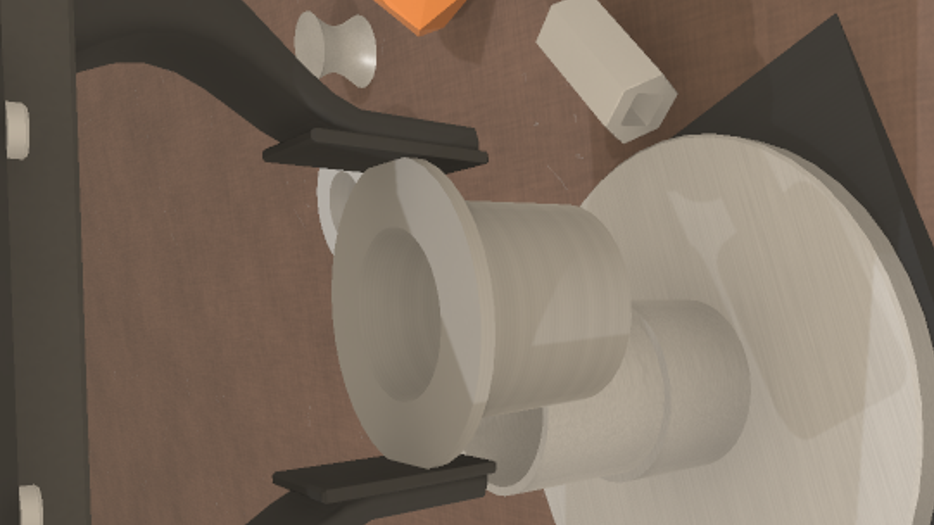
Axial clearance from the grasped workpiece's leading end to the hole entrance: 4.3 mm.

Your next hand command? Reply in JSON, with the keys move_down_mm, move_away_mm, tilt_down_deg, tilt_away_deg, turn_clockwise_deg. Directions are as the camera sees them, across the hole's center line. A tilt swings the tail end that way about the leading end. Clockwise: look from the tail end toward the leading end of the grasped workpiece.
{"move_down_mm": 17.1, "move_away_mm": 31.1, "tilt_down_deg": -3, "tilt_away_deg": 1, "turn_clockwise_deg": 0}

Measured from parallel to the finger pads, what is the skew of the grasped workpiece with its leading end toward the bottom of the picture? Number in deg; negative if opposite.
-3
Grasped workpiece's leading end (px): (566, 303)
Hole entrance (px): (495, 403)
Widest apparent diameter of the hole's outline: 167 px
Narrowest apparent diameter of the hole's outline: 87 px
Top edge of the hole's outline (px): (490, 320)
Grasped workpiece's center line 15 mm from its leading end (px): (486, 308)
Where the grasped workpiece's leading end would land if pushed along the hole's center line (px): (587, 303)
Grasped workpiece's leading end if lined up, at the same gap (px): (475, 405)
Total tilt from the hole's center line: 3 deg
